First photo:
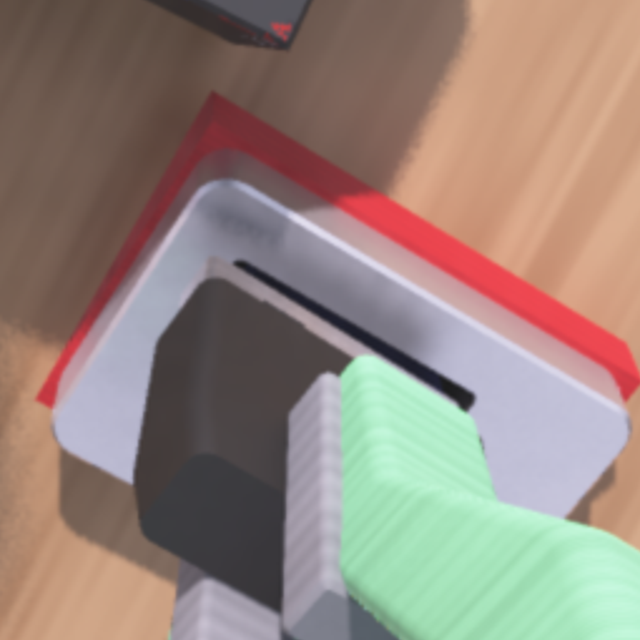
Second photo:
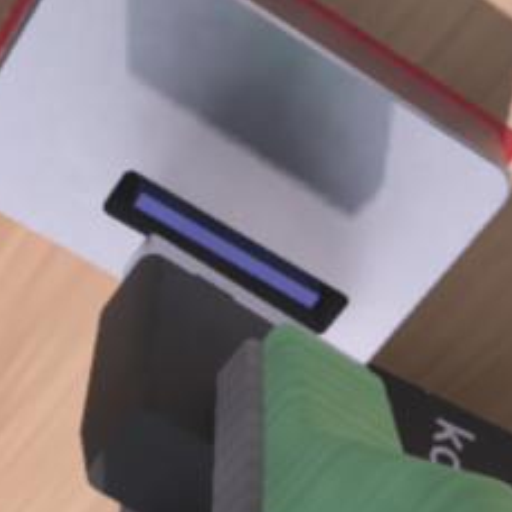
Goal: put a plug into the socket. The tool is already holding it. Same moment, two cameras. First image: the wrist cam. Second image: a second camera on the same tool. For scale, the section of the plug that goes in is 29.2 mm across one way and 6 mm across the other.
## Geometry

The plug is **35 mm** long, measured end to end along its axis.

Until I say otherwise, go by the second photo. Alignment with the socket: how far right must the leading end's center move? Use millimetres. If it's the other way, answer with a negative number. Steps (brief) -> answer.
Leading end at [248, 320], socket at [228, 255]
Gap along the axis ≈ 7.5 mm
Pushed straight in, it lands at [250, 284]
Its miss has a component of 24.5 px right
Scale that way ≈ 8.94 px/mm
Offset = 24.5 / 8.94 = 2.7 mm
So: -2.7
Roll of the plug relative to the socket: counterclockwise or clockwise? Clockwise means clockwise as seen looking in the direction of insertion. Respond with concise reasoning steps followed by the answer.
Across its leading end, its midline runs from [134, 251] to [355, 386]
Matched to the socket, that would run from [132, 254] to [358, 383]
So it's rolled about 2° clockwise
So: Clockwise
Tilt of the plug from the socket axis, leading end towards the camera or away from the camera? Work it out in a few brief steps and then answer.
If it were straight, the plug would be seen about 33° from end-on
It's seen about 30° from end-on
Its tail end leans 33 - 30 = 3° towards the camera, so its leading end points away from the camera
So: Away
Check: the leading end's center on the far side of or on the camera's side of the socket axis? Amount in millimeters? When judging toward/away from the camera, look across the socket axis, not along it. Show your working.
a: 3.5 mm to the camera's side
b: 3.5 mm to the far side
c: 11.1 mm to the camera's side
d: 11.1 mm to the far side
The second photo: leading end at [248, 320], socket at [228, 255]
The first photo: leading end at [322, 352], socket at [344, 351]
Let g be the gap along the axis, d the offset away from the second photo's camera, and s the offset to the right in the second photo
s ≈ 2.7 mm
In the second photo it looks 6.8 mm out along the axis: 0.51 g + 0.86 d - 0.01 s = 6.8
In the first photo it looks -0.1 mm out along the axis: 0.45 g - 0.88 d - 0.14 s = -0.1
Solving: g = 7.5 mm, d = 3.5 mm
So: b
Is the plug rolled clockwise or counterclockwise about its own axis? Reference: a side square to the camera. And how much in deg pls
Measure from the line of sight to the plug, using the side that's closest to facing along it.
Clockwise, 35°
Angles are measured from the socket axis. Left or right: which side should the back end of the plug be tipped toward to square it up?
Left
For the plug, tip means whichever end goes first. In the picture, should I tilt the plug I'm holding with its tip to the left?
No
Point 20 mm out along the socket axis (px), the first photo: [354, 450]
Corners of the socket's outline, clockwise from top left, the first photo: [236, 255], [480, 396], [445, 441], [203, 305]
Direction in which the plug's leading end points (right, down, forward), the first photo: [0.00, -0.54, 0.84]
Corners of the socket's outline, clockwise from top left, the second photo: [127, 166], [353, 299], [321, 337], [98, 209]
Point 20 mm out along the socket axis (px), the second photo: [219, 357]
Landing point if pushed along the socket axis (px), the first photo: [319, 318]
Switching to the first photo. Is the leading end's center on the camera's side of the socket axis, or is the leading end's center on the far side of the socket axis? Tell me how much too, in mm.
Camera's side, 3.9 mm
